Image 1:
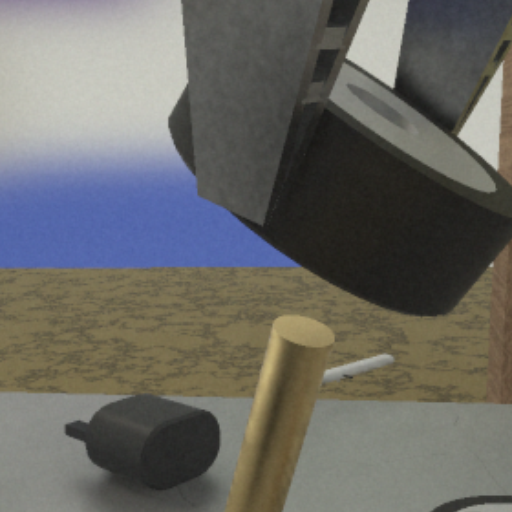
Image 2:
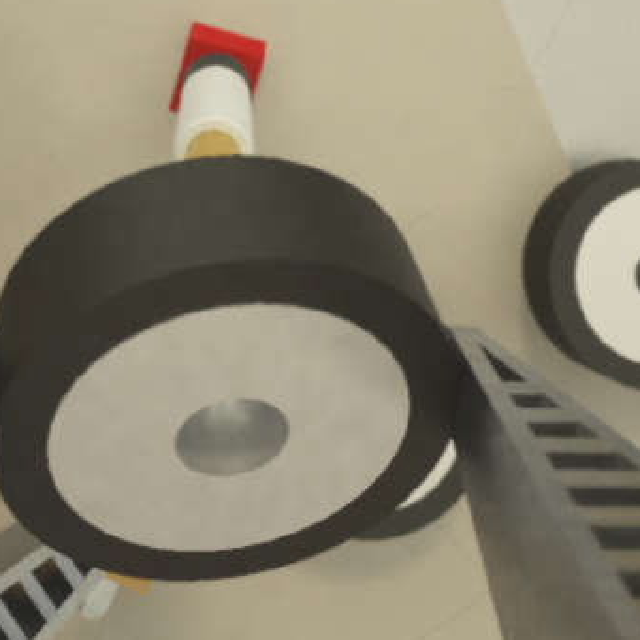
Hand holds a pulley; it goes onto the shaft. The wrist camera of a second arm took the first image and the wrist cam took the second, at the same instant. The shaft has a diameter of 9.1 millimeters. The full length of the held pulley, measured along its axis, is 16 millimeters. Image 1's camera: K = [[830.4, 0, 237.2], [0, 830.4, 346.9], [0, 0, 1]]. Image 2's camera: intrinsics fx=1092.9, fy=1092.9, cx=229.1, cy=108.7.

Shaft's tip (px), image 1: (304, 330)
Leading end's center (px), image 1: (314, 209)
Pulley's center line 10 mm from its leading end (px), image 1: (357, 146)
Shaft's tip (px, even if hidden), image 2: (208, 281)
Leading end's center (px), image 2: (209, 321)
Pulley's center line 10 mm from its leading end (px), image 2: (223, 393)
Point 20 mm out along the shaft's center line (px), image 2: (204, 364)
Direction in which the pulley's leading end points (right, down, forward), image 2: [-0.15, -0.55, 0.82]
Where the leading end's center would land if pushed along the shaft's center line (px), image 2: (212, 254)
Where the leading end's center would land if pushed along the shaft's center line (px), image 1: (284, 319)
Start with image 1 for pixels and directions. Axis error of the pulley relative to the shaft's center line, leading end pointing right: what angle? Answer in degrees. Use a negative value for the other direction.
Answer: -19
